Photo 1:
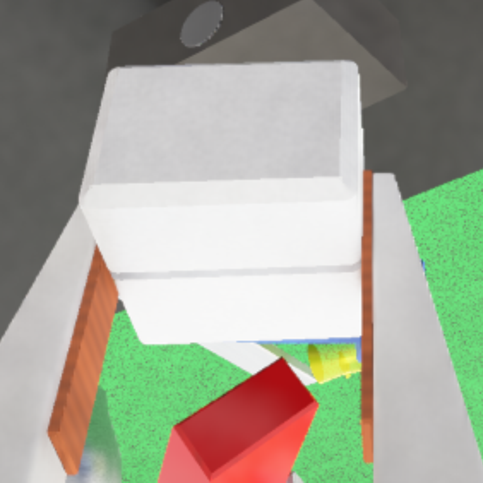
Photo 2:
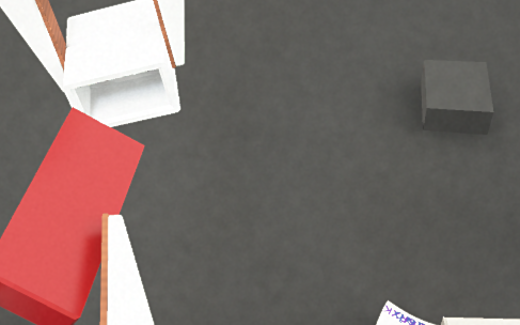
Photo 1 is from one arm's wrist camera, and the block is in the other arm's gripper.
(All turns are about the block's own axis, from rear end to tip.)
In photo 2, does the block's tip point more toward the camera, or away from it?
Away
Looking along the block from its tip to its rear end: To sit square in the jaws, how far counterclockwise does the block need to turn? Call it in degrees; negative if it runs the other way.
-27
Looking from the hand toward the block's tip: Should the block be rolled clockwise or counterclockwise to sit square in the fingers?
Counterclockwise
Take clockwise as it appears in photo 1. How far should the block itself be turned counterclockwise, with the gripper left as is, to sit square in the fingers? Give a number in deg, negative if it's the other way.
-27
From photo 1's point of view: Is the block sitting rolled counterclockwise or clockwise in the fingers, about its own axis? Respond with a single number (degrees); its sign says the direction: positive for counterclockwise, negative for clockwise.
27
